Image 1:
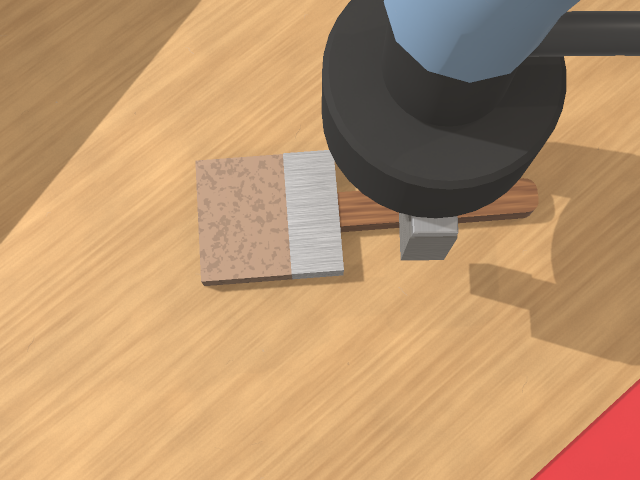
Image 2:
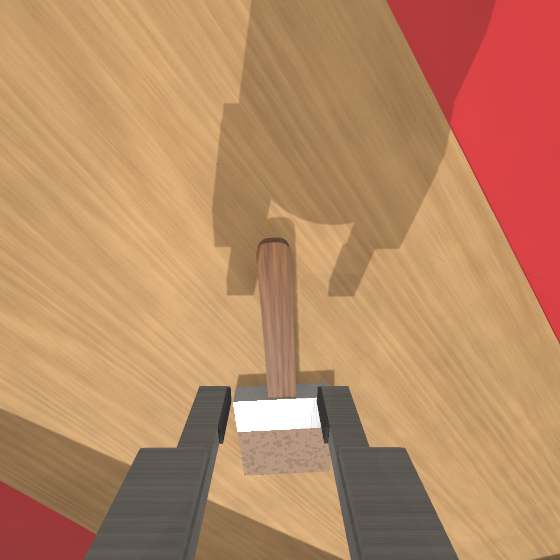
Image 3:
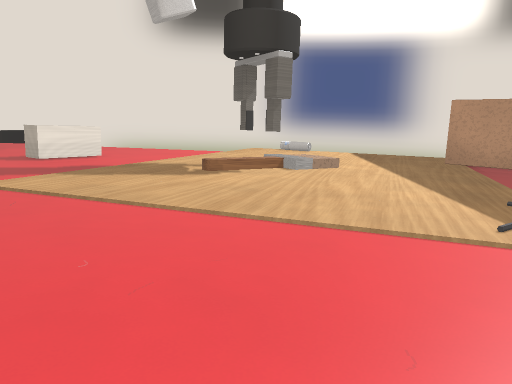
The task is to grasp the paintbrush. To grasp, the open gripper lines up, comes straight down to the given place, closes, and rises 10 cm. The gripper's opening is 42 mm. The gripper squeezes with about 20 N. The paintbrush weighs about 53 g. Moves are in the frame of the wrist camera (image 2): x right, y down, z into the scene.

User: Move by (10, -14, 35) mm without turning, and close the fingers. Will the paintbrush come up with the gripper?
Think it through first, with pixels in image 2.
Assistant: Open fingertips: (258, 347) and (326, 348)
Their height above the table: 6 mm
Way in: clear.
The fingers overlap it by 6 mm from their tips.
Width at the pads: 17 mm
Once gripped, the pads press on it head-on.
Weight: about 53 g
Center of mass: (282, 399), 40 mm horizontally from the middle of where it's gripped
The pads can hold that.
Answer: Yes.

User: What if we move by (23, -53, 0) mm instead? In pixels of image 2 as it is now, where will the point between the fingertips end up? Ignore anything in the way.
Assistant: (320, 285)

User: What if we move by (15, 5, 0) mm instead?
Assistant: (304, 403)

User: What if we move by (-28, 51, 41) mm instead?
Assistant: (232, 446)
